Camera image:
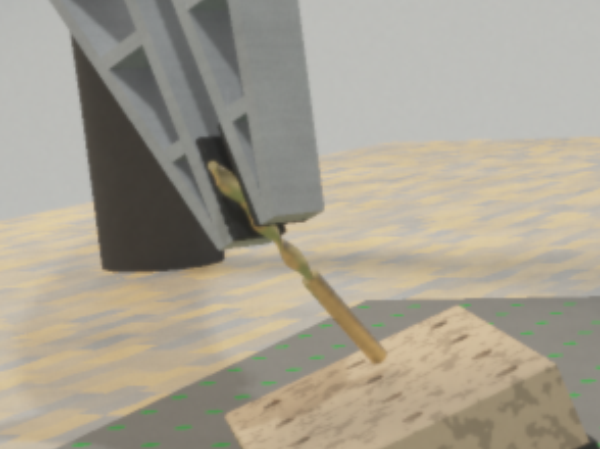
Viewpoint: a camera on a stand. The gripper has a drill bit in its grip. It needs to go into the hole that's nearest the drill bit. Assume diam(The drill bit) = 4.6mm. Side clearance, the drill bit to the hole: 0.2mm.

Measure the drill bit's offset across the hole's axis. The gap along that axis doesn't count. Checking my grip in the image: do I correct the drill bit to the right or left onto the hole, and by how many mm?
Left, 3.8 mm
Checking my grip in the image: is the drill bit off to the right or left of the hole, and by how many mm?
Right, 3.8 mm
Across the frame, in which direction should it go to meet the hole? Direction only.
left
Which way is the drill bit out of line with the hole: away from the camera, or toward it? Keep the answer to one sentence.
It is out of line away from the camera.
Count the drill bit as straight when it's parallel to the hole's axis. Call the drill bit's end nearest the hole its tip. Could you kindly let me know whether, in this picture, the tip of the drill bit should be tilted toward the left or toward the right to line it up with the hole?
The tip should be tilted toward the left.
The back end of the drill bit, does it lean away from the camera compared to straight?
No
